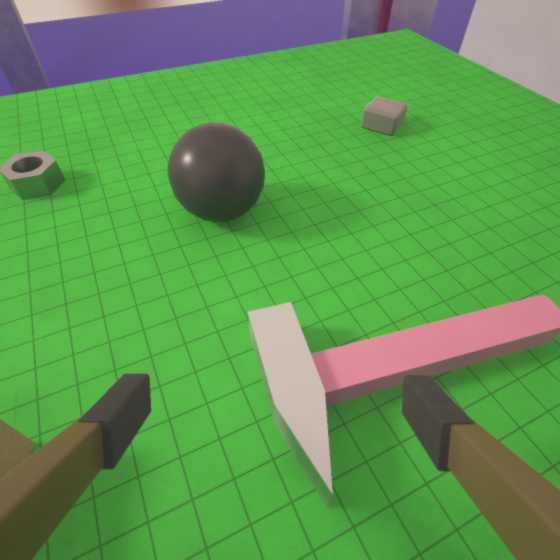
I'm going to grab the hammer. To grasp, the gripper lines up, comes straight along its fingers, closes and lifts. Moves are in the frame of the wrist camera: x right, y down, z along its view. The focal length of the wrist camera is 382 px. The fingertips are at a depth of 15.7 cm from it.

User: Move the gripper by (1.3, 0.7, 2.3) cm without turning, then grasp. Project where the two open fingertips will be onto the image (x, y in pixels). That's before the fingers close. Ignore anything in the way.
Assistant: (196, 394) and (415, 396)

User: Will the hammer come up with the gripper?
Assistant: No.

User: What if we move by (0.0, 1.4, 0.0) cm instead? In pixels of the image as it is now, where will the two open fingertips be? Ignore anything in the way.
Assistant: (150, 426) and (401, 428)

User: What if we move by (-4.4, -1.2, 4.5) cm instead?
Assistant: (96, 344) and (292, 346)
